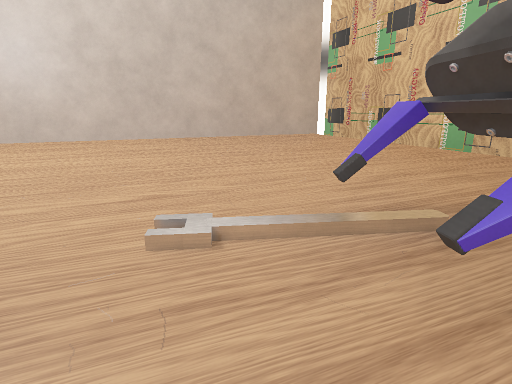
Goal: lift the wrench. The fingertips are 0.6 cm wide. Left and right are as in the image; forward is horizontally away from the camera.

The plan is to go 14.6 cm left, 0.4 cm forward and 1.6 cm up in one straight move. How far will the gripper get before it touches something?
All the way
